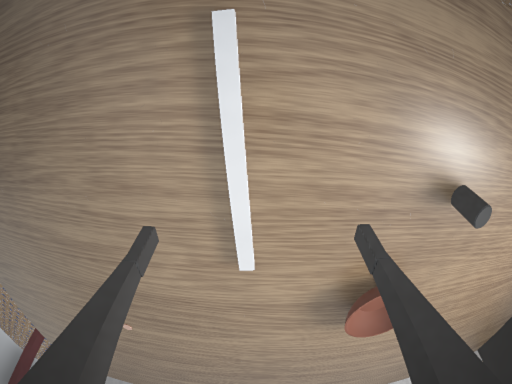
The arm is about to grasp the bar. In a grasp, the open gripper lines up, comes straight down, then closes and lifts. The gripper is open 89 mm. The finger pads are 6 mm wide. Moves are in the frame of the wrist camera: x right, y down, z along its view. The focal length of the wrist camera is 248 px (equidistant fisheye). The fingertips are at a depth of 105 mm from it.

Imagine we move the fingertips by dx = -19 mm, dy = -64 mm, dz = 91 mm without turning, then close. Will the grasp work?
No.

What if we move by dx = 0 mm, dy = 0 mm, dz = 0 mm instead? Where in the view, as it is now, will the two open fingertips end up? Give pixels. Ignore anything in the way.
(158, 233) and (355, 231)

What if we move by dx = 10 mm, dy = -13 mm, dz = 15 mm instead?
(186, 203) and (362, 201)

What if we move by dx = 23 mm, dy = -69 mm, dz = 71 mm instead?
(226, 122) and (344, 124)

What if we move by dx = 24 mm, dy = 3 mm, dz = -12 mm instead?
(203, 247) and (412, 239)

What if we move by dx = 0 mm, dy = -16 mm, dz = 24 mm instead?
(172, 197) and (338, 196)

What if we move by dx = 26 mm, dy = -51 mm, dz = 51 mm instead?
(228, 141) and (360, 143)

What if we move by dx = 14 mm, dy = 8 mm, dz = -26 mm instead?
(167, 270) and (410, 261)

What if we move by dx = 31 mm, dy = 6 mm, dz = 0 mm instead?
(225, 248) and (409, 239)
